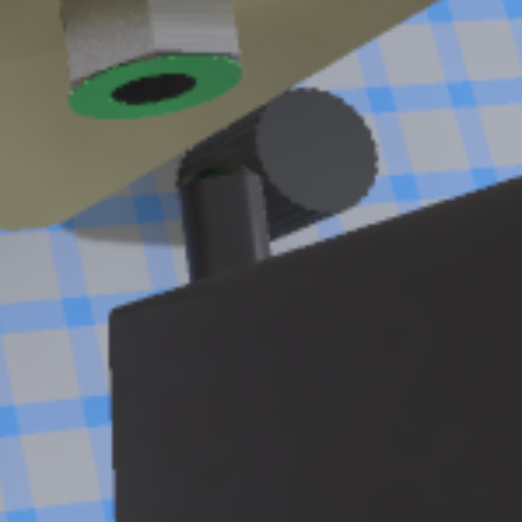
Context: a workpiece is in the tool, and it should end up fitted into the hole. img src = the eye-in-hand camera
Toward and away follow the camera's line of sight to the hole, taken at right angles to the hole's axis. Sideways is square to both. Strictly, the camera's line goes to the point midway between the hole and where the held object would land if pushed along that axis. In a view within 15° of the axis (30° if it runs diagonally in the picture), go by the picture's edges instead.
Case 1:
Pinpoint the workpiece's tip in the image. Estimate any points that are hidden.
(217, 173)
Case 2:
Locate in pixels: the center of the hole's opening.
(152, 89)
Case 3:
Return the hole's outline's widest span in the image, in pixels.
88 px
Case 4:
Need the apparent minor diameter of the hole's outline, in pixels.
28 px
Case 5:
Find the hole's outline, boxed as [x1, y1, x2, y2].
[110, 72, 196, 104]
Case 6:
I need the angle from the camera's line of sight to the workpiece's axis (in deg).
78°
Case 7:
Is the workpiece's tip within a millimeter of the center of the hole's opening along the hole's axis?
no
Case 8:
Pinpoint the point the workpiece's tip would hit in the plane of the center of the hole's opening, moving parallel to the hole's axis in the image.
(204, 87)
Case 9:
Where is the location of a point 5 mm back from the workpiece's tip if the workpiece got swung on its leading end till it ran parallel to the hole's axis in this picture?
(226, 238)
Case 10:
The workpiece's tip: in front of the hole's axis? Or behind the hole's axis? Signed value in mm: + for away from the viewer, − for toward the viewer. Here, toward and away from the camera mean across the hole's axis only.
+2
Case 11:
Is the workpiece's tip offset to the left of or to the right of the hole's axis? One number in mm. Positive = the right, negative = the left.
+3
